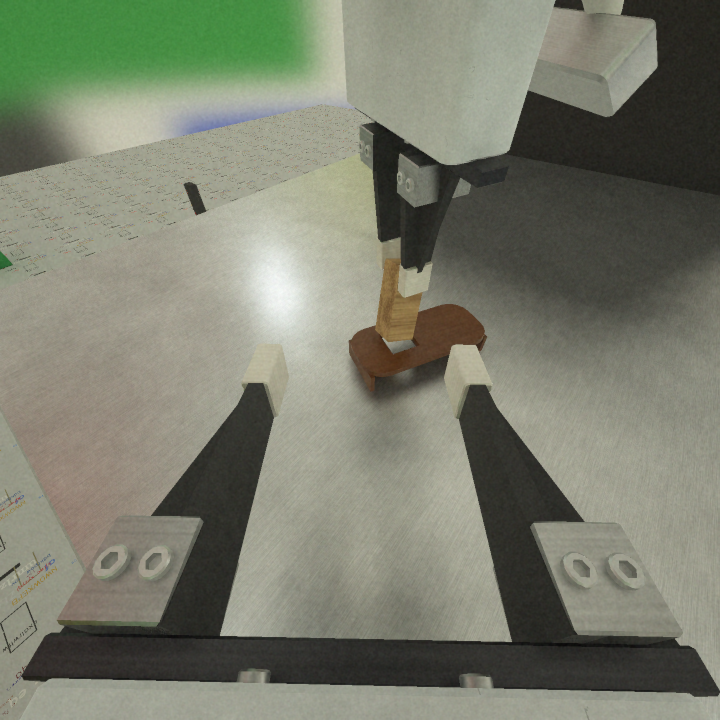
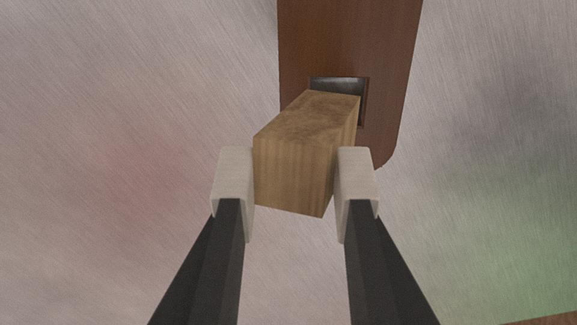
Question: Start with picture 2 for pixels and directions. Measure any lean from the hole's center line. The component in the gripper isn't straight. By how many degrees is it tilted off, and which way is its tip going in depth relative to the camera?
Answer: 15°, tip away from the camera
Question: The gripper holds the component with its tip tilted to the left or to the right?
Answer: The tip is tilted to the right.
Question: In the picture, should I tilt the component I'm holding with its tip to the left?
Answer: Yes
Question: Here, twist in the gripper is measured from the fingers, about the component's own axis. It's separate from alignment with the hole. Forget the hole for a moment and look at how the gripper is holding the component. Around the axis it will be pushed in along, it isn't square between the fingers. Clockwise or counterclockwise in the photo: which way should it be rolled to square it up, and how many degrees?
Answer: counterclockwise, 3 degrees
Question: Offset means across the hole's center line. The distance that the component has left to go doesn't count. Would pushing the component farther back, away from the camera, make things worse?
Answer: Yes
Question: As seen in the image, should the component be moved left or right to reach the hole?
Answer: Right
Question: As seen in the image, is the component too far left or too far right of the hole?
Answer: Too far left
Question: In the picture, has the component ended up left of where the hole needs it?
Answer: Yes
